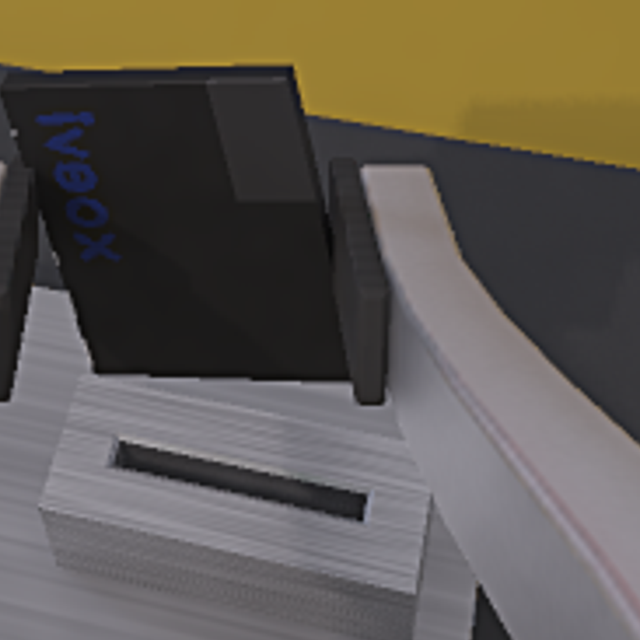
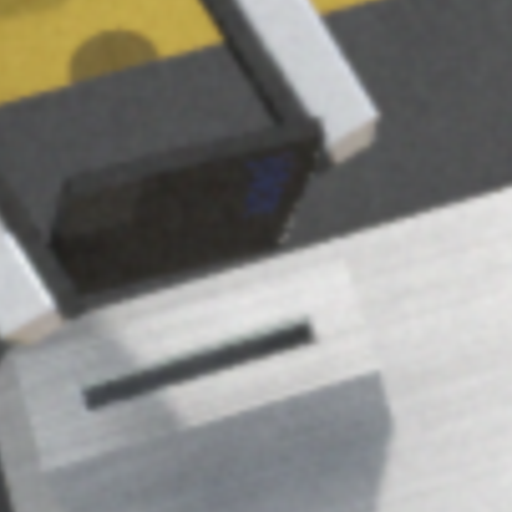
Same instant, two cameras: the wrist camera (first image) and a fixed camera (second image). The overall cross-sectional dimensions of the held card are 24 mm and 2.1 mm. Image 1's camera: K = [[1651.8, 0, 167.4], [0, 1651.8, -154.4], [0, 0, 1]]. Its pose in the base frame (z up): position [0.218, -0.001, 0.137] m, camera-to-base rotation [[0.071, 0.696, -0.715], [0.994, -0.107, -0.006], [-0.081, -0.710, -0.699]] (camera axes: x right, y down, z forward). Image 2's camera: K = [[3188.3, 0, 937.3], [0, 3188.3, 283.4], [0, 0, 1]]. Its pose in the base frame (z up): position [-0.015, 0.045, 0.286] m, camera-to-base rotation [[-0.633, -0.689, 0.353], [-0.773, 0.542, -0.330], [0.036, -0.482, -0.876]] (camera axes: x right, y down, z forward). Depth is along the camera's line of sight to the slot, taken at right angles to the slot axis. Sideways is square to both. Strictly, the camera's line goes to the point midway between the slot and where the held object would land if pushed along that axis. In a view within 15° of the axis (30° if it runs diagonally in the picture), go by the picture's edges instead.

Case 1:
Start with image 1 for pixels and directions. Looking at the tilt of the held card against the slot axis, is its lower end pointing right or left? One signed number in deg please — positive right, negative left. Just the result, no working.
7.1
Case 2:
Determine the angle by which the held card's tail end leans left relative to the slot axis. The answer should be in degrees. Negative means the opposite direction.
7.1
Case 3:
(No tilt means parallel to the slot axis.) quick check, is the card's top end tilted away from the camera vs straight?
yes
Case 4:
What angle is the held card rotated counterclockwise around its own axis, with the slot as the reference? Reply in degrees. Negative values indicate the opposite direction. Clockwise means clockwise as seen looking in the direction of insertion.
2.5
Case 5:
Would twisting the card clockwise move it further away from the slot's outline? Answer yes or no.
No
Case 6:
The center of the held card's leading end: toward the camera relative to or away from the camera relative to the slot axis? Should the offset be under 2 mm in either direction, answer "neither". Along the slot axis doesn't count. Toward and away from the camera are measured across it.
neither
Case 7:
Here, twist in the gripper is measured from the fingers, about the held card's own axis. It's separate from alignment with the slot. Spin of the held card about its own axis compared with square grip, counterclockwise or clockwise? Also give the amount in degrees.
Clockwise, 14.4°
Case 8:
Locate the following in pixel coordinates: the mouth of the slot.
(238, 477)
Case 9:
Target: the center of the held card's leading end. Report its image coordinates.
(226, 371)
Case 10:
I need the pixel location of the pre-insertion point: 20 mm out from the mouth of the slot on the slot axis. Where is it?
(226, 376)
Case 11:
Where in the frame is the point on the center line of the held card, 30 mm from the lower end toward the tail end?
(147, 95)
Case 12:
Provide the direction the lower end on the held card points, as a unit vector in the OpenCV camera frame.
[0.22, 0.87, 0.45]
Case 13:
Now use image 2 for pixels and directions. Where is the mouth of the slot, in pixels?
(196, 363)
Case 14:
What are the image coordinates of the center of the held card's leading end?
(161, 267)
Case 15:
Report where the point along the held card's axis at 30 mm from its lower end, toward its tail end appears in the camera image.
(195, 161)
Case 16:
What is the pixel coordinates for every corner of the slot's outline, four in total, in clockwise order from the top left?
(79, 387), (306, 319), (313, 340), (85, 408)
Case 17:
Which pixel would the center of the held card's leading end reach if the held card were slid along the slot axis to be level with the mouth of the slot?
(196, 363)
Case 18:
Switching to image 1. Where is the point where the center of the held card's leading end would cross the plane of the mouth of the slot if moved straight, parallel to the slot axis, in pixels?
(238, 478)
